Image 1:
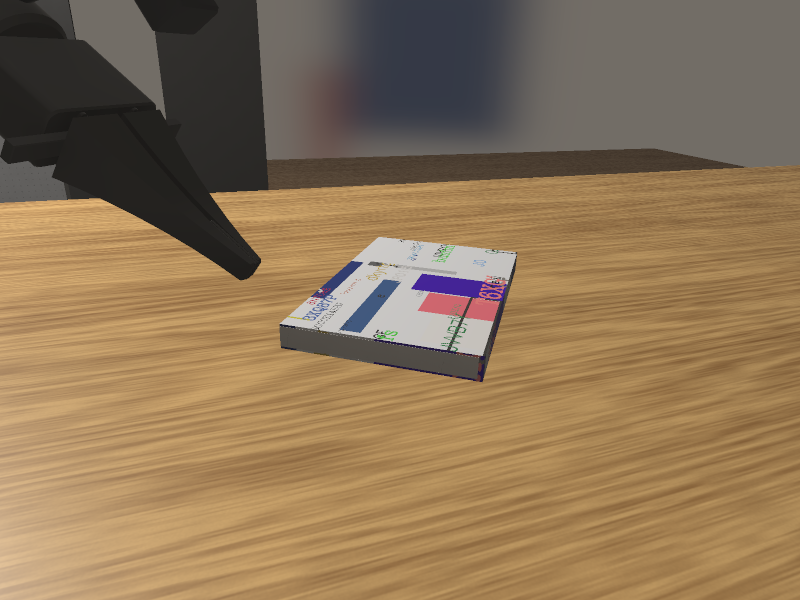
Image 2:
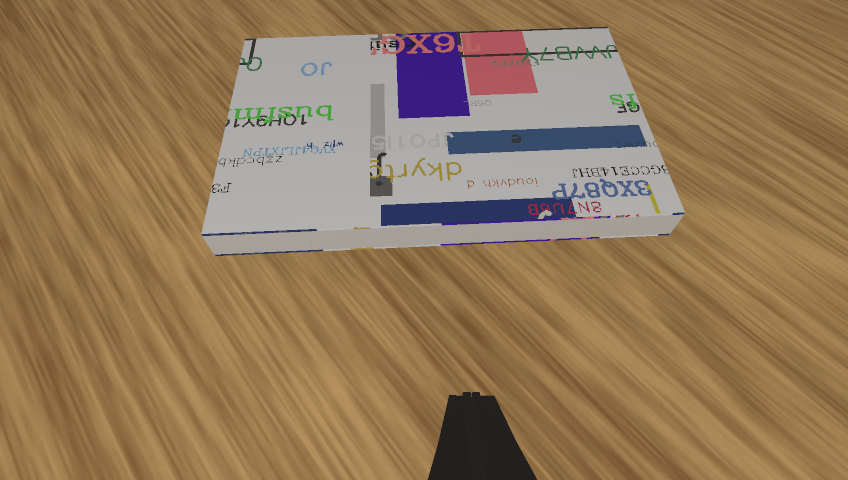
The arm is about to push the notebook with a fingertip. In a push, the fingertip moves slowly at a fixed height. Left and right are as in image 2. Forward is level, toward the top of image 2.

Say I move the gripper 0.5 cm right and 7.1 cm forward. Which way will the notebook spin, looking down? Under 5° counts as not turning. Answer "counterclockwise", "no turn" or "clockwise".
counterclockwise

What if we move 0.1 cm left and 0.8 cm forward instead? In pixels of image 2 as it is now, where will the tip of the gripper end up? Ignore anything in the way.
(462, 378)
